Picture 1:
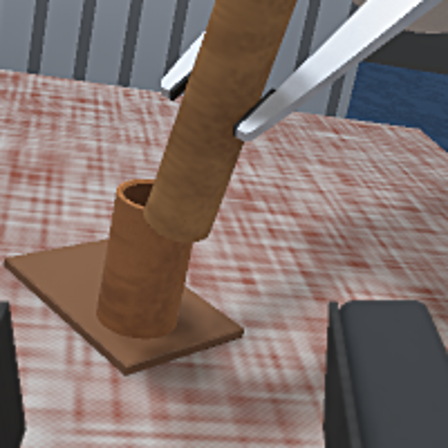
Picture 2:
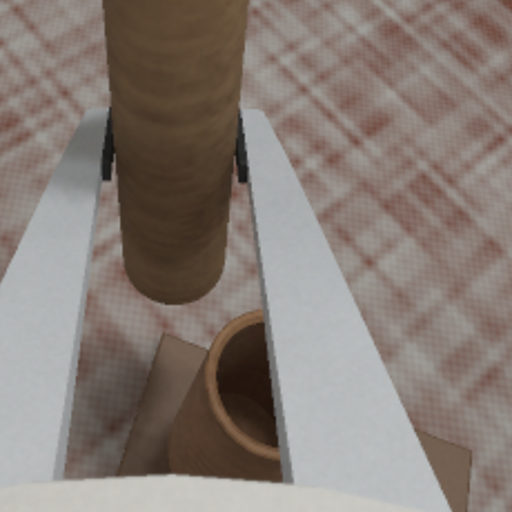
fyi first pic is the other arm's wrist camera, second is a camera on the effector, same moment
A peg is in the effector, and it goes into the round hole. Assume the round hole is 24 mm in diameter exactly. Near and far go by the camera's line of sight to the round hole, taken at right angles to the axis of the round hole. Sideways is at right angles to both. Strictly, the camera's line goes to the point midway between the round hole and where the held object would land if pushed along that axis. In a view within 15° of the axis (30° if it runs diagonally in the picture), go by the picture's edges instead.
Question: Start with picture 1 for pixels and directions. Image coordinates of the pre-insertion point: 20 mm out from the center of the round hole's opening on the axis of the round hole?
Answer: (169, 139)
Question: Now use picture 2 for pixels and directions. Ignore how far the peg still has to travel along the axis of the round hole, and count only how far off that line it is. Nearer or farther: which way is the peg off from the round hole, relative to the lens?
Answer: Farther
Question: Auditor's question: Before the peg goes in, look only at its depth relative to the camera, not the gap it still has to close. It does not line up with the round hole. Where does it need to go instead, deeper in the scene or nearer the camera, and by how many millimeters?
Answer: Nearer the camera, 10 mm
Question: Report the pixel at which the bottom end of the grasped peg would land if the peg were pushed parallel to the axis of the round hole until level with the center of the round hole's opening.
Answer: (171, 264)
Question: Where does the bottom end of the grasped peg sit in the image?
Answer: (174, 258)
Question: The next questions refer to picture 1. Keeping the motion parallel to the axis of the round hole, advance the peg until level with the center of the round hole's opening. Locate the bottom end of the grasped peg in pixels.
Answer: (174, 234)
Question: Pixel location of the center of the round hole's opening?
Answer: (159, 195)
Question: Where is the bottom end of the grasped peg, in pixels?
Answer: (175, 225)
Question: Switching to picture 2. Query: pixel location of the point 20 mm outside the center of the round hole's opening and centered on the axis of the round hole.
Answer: (304, 341)
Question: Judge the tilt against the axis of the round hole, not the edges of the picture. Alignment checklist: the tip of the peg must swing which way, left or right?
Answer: left
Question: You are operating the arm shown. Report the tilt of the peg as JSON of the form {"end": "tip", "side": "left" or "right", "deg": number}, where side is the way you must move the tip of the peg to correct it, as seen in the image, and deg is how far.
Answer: {"end": "tip", "side": "left", "deg": 8}
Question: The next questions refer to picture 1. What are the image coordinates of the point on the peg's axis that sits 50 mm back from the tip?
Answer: (228, 76)
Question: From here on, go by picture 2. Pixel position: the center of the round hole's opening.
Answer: (277, 380)
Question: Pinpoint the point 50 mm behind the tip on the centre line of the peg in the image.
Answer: (174, 123)
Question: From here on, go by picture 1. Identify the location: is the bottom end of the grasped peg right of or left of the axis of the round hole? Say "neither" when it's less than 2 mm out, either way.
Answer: Right
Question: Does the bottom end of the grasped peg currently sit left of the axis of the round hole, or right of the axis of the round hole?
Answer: Right
